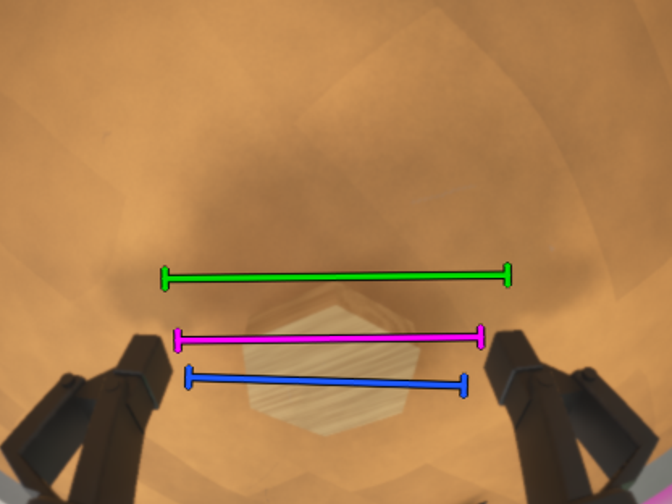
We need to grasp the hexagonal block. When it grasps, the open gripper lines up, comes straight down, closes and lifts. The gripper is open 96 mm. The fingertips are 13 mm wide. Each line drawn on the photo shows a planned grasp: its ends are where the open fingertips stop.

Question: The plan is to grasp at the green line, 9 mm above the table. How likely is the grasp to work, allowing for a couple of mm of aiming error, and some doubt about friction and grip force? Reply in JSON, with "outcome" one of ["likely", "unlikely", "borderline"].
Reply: {"outcome": "unlikely"}
